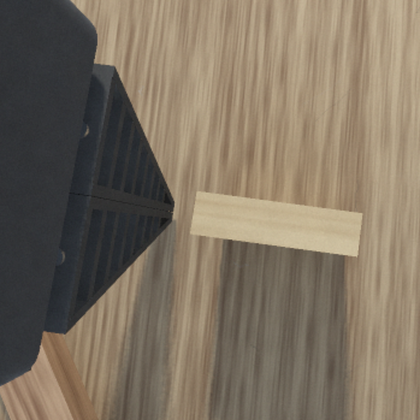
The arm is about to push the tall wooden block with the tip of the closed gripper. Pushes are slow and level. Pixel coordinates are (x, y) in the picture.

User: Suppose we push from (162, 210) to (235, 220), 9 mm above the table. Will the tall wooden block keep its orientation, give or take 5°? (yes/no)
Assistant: yes
